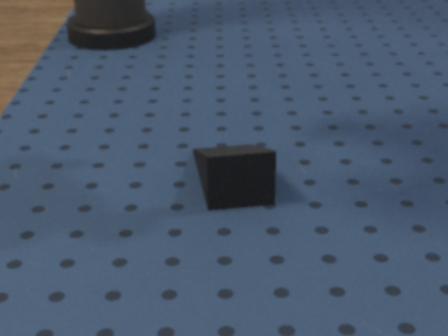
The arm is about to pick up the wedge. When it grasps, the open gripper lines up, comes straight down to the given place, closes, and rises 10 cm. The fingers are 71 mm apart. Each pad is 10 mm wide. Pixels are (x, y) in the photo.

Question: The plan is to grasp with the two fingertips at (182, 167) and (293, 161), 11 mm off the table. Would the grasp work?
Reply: Yes
